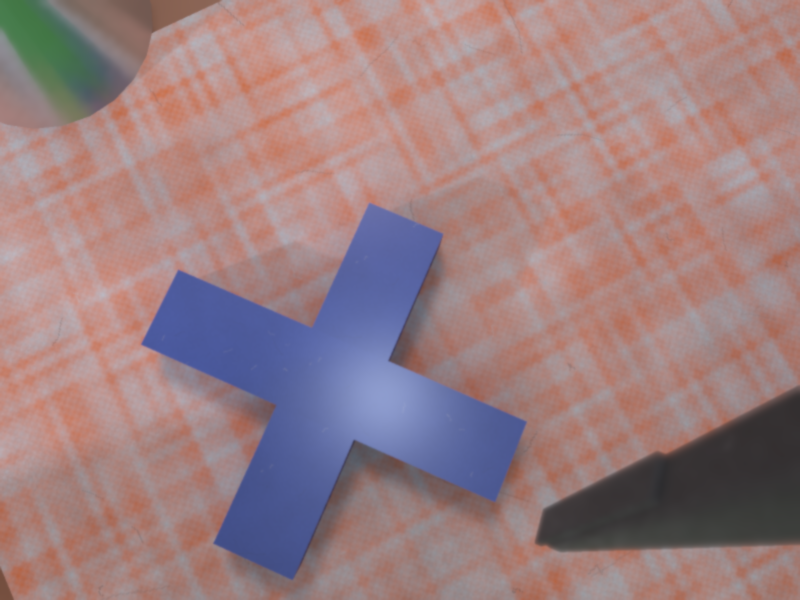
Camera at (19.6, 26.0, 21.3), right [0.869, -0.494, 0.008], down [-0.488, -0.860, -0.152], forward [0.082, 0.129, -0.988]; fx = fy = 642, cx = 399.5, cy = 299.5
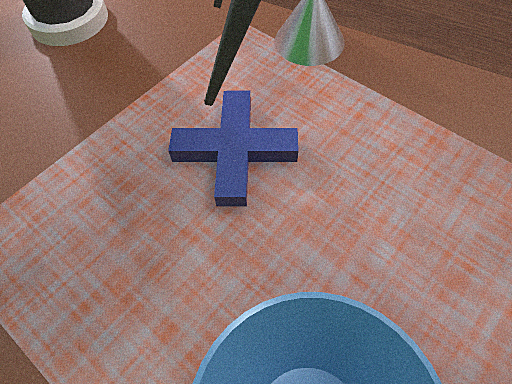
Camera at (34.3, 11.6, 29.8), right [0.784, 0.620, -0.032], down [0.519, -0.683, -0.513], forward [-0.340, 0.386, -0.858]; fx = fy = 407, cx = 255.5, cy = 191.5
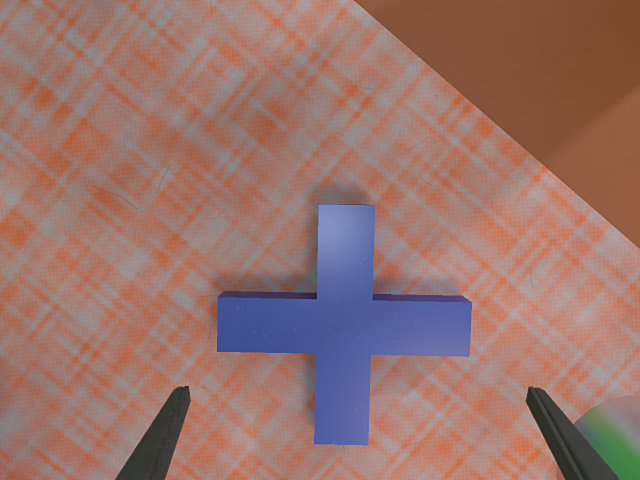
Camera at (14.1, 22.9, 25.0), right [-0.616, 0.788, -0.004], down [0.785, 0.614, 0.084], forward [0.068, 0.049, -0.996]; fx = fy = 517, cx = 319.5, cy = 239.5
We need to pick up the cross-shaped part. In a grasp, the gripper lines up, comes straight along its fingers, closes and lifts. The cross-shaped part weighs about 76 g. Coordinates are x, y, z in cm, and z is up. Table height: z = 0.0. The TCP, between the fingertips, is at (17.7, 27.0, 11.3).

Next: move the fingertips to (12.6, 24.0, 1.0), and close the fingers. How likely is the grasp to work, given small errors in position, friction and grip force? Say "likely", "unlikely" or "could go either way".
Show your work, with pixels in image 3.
Open fingertips: (260, 186) and (459, 186)
Their height above the table: 1.0 cm
Way in: clear.
Between the pads: nothing. They close 0.3 cm to the side of it.
Answer: unlikely

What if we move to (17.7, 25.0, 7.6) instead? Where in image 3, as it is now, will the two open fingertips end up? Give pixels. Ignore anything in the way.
(172, 318) and (440, 318)

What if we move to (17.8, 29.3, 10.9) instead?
(256, 440) and (581, 441)

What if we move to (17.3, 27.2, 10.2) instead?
(212, 374) and (526, 374)

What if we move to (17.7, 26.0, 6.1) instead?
(205, 325) and (453, 326)

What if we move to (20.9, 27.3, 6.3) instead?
(180, 413) and (427, 414)

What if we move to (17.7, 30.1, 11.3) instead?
(281, 461) and (614, 462)

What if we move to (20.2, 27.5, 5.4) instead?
(201, 393) and (437, 393)
